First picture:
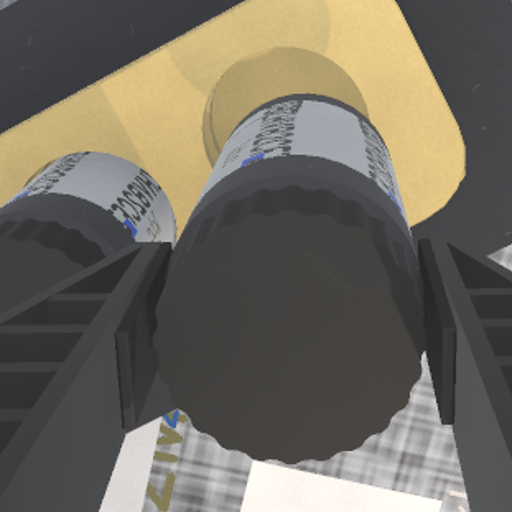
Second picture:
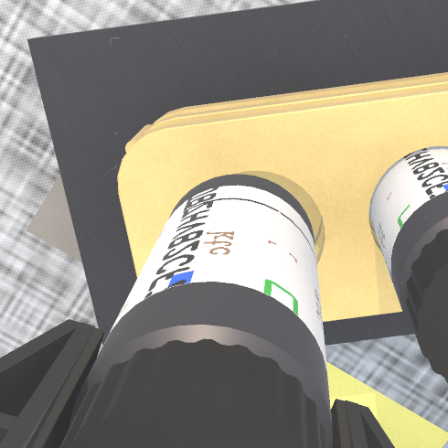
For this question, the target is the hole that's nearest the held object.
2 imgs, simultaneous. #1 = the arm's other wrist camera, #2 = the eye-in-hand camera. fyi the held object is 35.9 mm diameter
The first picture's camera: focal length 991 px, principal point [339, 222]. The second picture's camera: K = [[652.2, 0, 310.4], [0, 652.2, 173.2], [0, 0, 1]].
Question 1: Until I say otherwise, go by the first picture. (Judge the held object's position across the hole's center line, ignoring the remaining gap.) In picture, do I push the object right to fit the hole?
No
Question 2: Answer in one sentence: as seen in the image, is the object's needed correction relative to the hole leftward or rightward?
Its needed correction is leftward.
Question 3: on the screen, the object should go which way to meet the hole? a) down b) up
b
